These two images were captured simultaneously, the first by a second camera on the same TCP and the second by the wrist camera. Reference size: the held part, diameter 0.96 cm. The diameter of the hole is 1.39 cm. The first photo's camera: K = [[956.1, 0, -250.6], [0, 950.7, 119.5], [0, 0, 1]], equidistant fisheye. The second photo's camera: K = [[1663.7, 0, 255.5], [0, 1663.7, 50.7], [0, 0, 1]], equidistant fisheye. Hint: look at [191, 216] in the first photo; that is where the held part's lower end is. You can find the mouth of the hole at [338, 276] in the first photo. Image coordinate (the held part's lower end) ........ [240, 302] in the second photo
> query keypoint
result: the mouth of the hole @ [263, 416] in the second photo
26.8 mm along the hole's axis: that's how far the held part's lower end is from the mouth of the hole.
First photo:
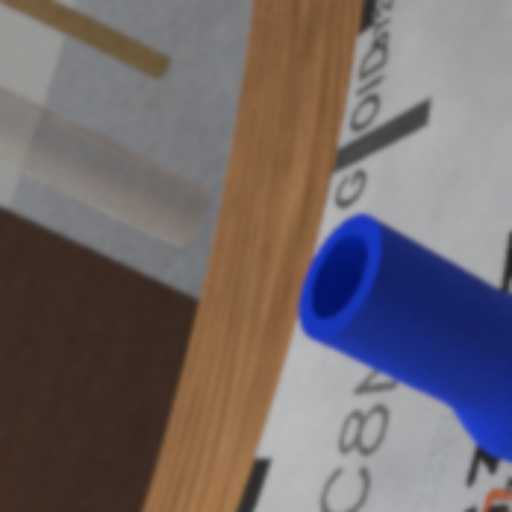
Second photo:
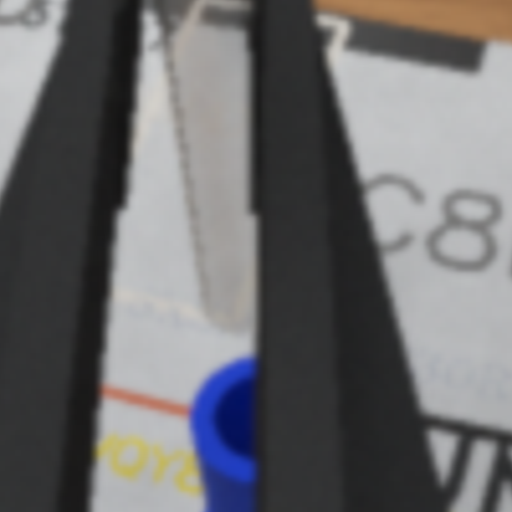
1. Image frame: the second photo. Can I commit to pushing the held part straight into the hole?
Yes. It's lined up and straight, so slide it straight in.
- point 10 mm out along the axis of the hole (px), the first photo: [288, 250]
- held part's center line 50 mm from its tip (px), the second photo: [206, 29]
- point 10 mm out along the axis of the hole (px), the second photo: [259, 379]
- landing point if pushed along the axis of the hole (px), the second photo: [253, 408]
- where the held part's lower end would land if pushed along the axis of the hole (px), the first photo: [332, 287]
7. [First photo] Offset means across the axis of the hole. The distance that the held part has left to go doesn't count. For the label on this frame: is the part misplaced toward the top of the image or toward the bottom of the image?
Bottom
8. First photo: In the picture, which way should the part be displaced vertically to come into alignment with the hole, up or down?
Up
